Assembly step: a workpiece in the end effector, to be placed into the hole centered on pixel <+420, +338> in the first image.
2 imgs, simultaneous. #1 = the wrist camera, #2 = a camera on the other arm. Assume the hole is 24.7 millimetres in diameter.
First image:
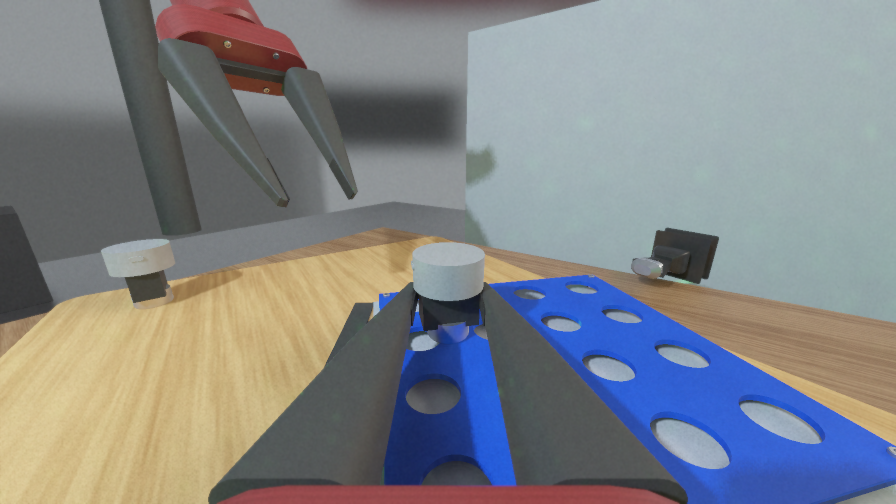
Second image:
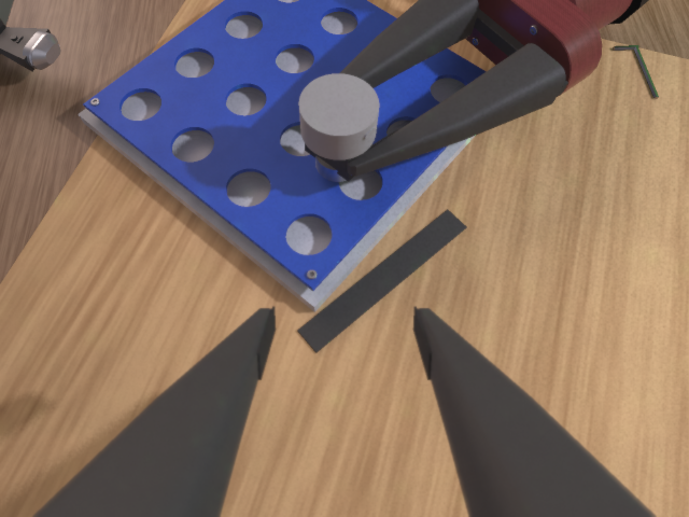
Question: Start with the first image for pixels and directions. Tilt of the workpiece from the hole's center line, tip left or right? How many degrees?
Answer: Left, 0.4 degrees

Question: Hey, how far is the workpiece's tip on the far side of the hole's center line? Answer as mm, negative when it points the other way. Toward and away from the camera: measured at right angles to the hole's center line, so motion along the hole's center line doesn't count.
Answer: 3.5

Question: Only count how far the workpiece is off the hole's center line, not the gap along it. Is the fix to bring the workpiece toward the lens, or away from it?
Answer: Toward the lens, 3.5 mm.

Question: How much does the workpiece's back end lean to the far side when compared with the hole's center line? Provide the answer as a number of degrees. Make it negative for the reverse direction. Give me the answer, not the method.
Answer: -1.1

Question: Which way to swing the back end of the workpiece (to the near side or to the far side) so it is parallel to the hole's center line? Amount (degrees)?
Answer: Far side, 1.1 degrees
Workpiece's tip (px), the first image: [447, 332]
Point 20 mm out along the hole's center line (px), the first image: [419, 306]
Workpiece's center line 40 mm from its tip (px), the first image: [448, 268]
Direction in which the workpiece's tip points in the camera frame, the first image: [-0.01, 0.95, 0.32]
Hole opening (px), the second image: [360, 181]
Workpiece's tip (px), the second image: [337, 164]
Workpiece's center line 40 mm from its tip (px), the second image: [338, 116]
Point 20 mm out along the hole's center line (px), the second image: [362, 159]
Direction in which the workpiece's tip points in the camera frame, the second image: [-0.03, 0.43, 0.90]
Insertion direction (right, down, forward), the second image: [-0.02, 0.42, 0.91]
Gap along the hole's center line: 1.2 mm
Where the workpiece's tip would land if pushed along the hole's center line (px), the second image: [337, 165]
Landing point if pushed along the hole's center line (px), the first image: [447, 333]
